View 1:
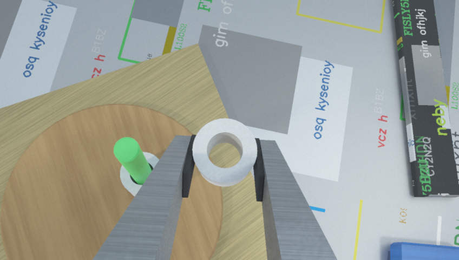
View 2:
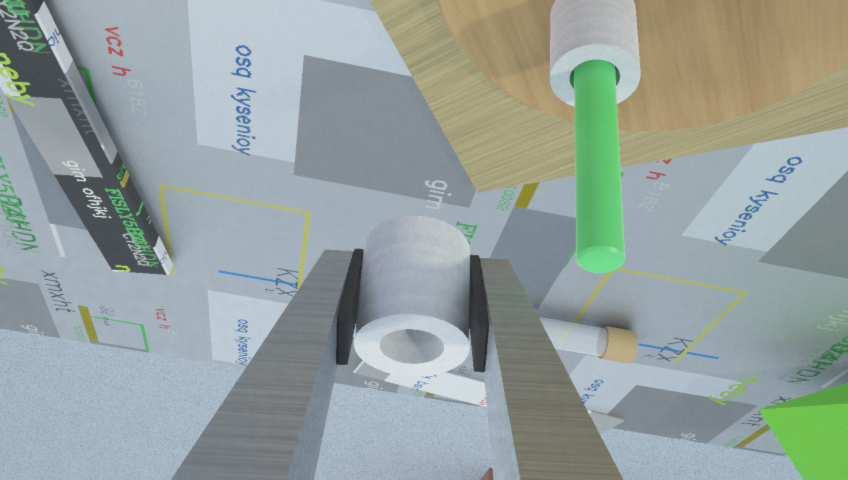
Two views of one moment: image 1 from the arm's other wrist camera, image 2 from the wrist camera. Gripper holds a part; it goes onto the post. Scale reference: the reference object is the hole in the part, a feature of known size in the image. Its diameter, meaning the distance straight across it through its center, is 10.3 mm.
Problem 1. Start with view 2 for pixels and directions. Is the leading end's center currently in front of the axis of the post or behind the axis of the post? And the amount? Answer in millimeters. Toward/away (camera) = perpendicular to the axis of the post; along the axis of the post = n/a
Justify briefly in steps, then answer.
View 2: leading end at (417, 249), post at (600, 261)
View 1: leading end at (224, 158), post at (126, 149)
Let g be the gap along the axis, d the offset away from view 2's camera, and s the offset to the right in view 2
s ≈ -31.9 mm
In view 2 it looks -2.9 mm out along the axis: 0.84 g + 0.54 d + 0.07 s = -2.9
In view 1 it looks -19.5 mm out along the axis: 0.27 g + 0.82 d + 0.51 s = -19.5
Solving: g = 2.2 mm, d = -4.7 mm
Answer: in front, 4.7 mm

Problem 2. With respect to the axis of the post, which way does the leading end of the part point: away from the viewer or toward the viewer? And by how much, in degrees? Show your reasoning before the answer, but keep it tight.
If it were straight, the part would be seen about 57° from end-on
It's seen about 51° from end-on
Its rear end leans 57 - 51 = 6° toward the viewer, so its leading end points away from the viewer
Answer: away, 6 degrees

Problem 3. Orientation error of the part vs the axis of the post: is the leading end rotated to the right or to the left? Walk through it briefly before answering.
Leading end at (417, 249)
10 mm back along its center line: (414, 296)
If it were straight, that would be at (411, 299)
The difference has a component of 3.7 px to the right
At about 5.98 px/mm, that's 3.7 / 5.98 = 0.6 mm
Its rear end leans asin(0.6 / 10) = 3° that way, so its leading end points to the left
Answer: left

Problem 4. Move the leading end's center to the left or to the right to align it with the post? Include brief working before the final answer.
Leading end at (417, 249), post at (600, 261)
Gap along the axis ≈ 2.2 mm
Pushed straight on, it lands at (418, 239)
Its miss has a component of 183.1 px to the left
Scale that way ≈ 5.74 px/mm
Offset = 183.1 / 5.74 = 31.9 mm
Answer: right
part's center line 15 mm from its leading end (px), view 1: (224, 152)
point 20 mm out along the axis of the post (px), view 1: (116, 133)
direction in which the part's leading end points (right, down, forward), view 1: [-0.02, 0.18, 0.98]
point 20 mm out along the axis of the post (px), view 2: (603, 365)
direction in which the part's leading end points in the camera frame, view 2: [0.04, -0.77, 0.63]
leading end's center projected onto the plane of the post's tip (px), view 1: (224, 159)

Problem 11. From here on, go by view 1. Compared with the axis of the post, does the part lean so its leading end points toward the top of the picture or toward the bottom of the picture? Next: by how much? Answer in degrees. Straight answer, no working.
up, 5 degrees

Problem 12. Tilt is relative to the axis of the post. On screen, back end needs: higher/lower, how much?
Higher, 5°
